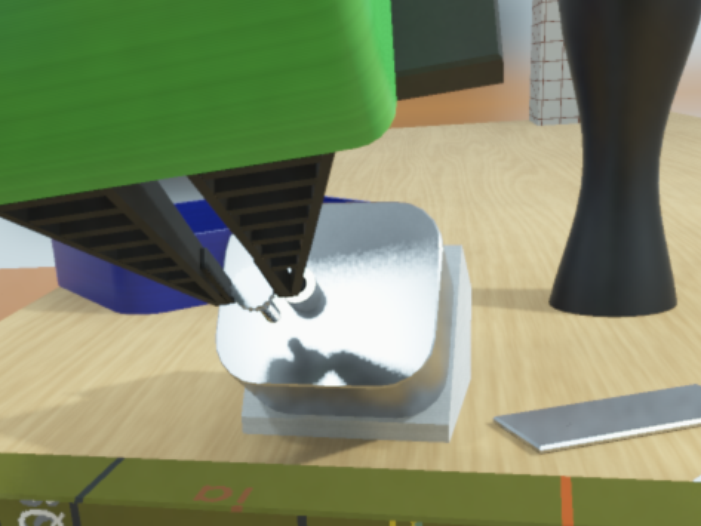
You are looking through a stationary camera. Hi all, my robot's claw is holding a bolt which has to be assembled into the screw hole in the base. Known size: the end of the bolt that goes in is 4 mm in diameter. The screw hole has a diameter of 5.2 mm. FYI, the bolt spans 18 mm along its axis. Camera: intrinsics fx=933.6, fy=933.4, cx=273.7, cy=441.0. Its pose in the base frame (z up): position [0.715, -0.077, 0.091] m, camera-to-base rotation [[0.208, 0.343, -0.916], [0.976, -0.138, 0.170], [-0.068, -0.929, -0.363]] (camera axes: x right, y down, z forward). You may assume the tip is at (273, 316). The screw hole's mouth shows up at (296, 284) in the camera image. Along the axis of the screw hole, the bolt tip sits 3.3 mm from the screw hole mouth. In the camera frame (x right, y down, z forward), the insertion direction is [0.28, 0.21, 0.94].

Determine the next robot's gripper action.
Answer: Move the bolt 4.7 mm right and 8.6 mm up in the image. Then push it straight in.
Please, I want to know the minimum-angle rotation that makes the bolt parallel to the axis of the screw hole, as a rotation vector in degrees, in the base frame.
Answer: [1, 0, -1]
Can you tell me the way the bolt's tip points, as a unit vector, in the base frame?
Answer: [-0.74, 0.38, -0.56]
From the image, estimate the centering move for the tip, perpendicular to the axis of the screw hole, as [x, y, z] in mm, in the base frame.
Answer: [-2.6, 5.7, 7.5]
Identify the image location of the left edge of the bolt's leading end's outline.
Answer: (265, 316)
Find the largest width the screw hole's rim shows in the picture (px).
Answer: 22 px
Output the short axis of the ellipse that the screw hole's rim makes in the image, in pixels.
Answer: 20 px
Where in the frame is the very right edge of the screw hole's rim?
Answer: (307, 283)
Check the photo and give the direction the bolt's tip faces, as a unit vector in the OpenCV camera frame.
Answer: [0.25, 0.21, 0.94]
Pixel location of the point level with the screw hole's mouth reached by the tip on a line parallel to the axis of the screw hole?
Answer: (277, 320)
